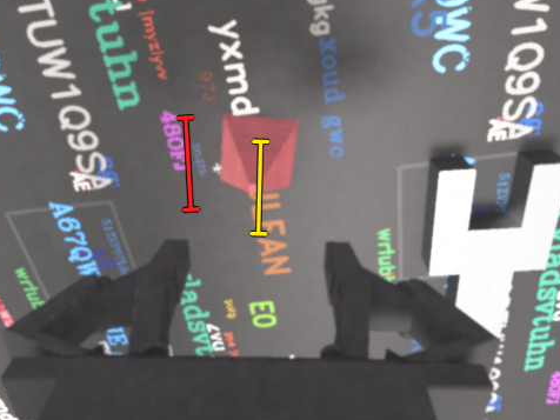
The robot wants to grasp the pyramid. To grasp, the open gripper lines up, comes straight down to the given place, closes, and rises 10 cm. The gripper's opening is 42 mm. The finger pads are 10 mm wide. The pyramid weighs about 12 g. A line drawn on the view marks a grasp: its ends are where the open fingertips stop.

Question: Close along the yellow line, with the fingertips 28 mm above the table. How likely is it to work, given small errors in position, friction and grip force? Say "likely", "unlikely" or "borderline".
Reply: likely
